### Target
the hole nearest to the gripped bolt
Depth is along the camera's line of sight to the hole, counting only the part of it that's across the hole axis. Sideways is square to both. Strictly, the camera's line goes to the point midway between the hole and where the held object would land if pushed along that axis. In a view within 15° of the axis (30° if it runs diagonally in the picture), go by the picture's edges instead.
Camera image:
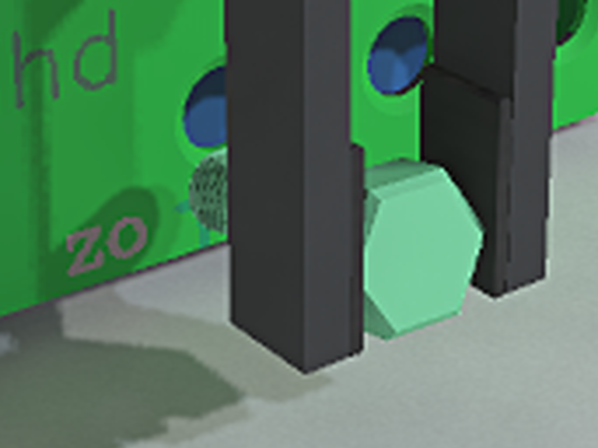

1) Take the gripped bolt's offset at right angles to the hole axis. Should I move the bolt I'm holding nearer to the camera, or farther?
I should move it farther.
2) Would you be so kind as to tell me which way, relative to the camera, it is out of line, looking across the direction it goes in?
Toward the camera
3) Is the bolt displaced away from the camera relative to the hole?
No
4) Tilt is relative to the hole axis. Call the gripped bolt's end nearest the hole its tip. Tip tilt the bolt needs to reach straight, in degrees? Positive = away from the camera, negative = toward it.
-10°
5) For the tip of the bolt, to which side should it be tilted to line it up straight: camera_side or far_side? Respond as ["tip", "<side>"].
["tip", "camera_side"]
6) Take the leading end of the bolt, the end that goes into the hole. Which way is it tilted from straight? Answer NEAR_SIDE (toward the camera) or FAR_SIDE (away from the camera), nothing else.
FAR_SIDE
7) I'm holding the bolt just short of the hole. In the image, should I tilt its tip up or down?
Up
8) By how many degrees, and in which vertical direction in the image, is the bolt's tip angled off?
7° down
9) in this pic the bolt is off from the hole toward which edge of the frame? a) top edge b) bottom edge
b
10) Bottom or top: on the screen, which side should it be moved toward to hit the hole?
top
